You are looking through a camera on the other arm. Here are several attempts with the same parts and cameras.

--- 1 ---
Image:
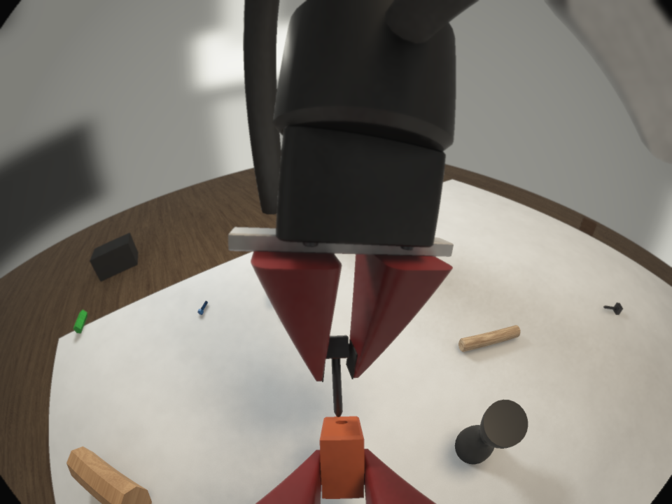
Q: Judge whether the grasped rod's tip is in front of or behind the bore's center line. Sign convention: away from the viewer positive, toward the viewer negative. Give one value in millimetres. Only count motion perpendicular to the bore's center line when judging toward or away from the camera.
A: 1

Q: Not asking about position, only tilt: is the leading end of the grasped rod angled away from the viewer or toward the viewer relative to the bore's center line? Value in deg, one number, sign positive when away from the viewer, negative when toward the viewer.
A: 2
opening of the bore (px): x=341, y=422
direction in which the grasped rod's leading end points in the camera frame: [0.04, 0.96, -0.29]

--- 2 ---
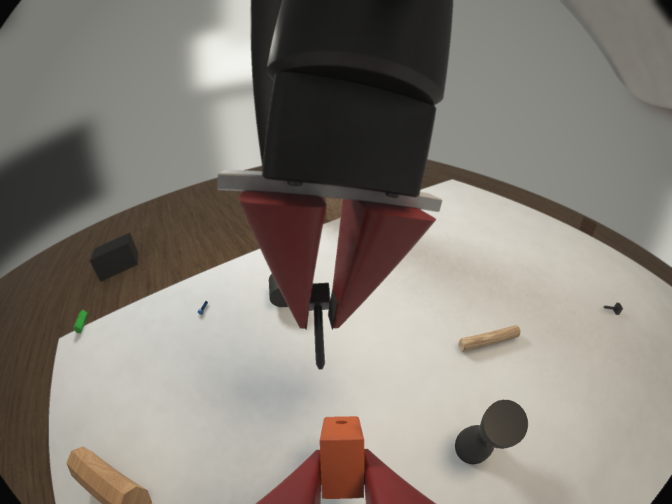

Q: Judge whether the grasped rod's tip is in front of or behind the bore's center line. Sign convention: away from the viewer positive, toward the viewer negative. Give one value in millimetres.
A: -5

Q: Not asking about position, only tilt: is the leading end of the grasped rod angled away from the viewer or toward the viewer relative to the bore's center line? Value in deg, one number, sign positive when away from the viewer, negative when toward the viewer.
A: -12
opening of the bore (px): x=341, y=422
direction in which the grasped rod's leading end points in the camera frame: [0.06, 0.86, -0.51]

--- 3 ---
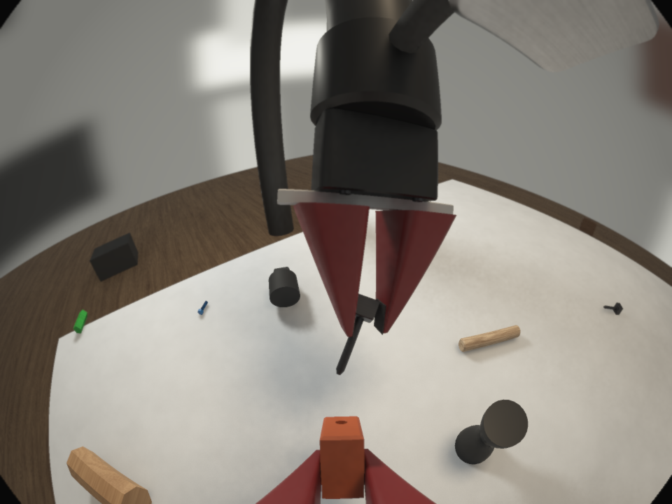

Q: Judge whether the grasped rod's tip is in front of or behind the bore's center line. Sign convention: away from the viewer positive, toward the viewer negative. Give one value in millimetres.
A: 4

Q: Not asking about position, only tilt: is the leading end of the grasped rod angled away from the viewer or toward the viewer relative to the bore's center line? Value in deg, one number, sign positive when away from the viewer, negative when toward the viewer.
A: -5
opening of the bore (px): x=341, y=422
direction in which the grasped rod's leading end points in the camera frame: [-0.36, 0.86, -0.37]

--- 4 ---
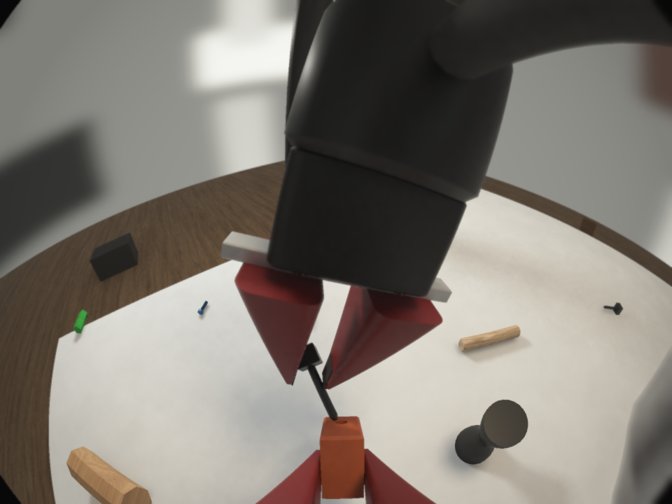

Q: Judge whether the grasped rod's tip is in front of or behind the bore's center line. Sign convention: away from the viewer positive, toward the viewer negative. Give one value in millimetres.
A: 1

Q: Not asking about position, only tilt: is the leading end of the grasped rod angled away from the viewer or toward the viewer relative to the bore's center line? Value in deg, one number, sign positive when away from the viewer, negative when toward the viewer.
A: -15
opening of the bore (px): x=341, y=422
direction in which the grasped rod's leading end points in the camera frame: [0.41, 0.75, -0.51]

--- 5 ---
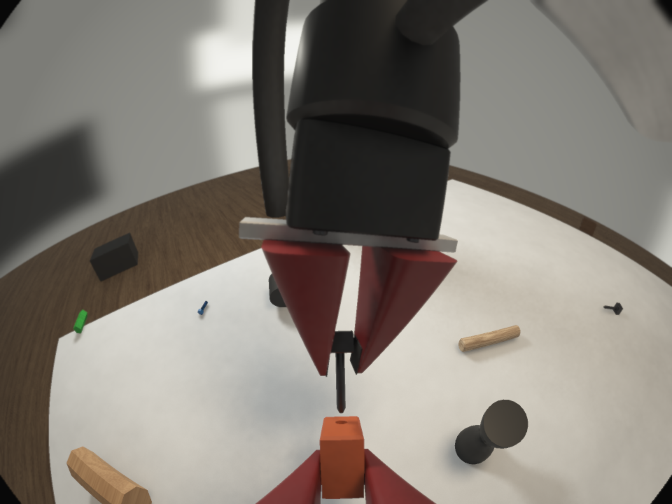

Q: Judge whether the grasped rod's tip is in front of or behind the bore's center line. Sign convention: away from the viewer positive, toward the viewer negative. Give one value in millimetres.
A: 0

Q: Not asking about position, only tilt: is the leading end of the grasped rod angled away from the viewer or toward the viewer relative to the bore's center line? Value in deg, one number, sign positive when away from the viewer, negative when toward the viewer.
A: 0
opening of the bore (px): x=341, y=422
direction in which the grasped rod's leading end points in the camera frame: [0.02, 0.95, -0.32]

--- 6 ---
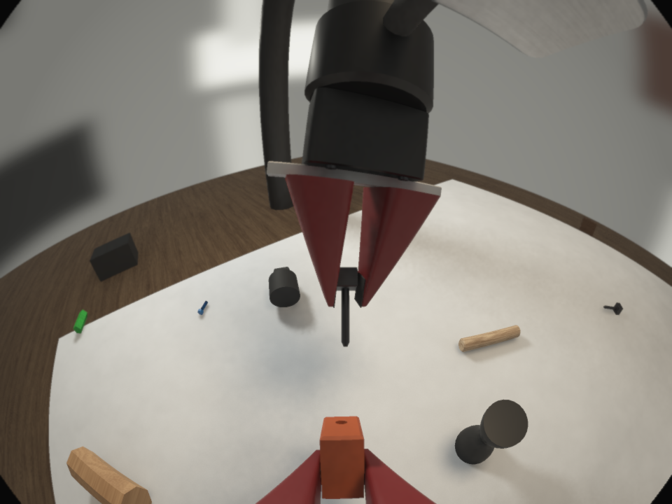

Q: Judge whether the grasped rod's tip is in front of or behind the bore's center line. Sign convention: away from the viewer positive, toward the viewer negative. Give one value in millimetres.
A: 9

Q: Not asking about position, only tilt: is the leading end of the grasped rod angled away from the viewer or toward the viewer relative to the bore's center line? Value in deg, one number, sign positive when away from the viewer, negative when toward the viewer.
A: -1
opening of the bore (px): x=341, y=422
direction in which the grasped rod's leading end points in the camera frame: [0.00, 0.94, -0.34]

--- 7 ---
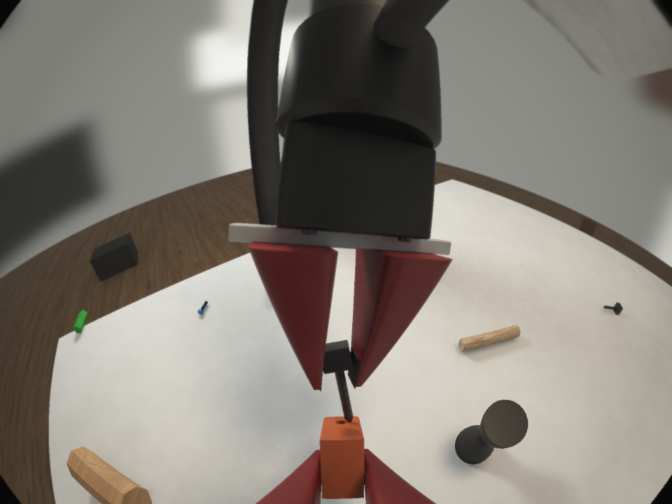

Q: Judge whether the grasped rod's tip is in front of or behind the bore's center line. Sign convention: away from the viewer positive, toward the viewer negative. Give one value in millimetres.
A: -1

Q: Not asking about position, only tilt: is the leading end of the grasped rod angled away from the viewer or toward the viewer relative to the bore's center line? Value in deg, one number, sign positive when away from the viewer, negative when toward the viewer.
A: 15
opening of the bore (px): x=341, y=422
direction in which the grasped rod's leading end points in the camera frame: [0.18, 0.98, -0.06]

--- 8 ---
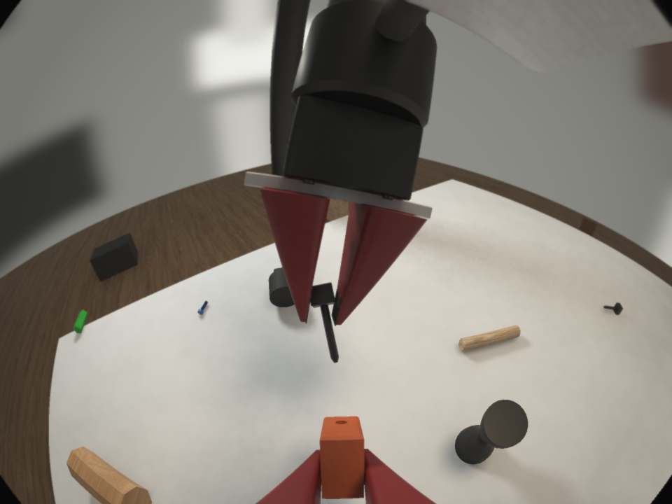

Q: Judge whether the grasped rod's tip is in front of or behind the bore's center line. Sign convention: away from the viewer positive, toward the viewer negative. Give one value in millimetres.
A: 10

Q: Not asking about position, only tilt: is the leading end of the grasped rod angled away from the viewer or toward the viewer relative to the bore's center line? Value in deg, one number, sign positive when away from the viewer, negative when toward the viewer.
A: 2
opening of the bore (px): x=341, y=422
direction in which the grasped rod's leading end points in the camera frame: [0.20, 0.94, -0.28]
